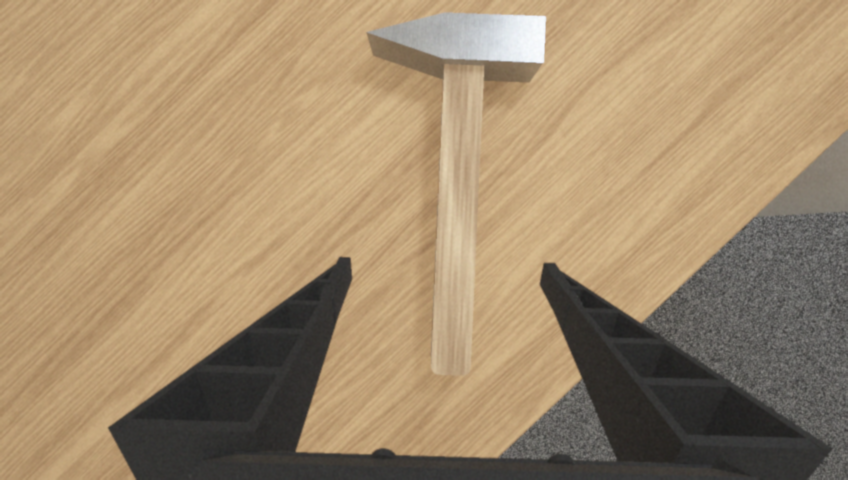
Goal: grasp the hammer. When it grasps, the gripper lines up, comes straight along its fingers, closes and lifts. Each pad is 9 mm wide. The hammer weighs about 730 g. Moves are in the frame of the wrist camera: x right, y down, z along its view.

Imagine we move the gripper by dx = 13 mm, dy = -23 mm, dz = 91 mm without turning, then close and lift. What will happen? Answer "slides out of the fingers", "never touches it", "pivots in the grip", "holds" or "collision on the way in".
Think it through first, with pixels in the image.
Open fingertips: (395, 226) and (516, 229)
Their height above the table: 10 mm
Way in: clear.
The fingers overlap it by 16 mm from their tips.
Width at the pads: 27 mm
Once gripped, the pads press on it head-on.
Weight: about 730 g
Center of mass: (468, 67)
That's more twist than the pads can resist.
Answer: pivots in the grip

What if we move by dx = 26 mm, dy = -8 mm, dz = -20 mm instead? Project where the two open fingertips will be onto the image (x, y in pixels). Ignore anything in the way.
(406, 252) and (622, 258)

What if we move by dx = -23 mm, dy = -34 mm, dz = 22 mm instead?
(317, 199) and (483, 204)

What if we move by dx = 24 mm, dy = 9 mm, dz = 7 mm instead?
(404, 285) and (585, 290)

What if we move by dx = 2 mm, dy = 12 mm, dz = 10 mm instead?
(359, 290) and (537, 295)

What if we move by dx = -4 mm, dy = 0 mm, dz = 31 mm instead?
(356, 263) and (514, 268)

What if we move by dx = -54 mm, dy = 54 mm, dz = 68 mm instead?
(291, 342) and (424, 345)

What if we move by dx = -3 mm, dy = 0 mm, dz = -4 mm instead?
(342, 268) and (536, 273)
